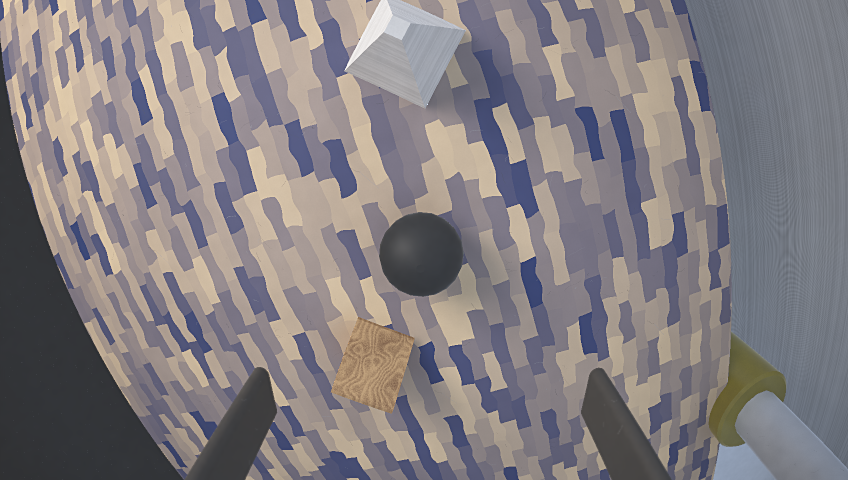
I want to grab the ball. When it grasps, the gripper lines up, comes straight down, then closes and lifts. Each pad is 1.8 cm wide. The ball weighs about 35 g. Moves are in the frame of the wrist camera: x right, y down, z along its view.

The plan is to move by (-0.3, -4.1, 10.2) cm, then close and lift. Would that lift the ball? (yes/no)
no

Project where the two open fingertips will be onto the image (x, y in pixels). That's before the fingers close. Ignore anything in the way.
(334, 245) and (508, 245)

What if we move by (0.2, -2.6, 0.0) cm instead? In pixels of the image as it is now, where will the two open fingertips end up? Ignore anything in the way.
(276, 306) and (596, 306)
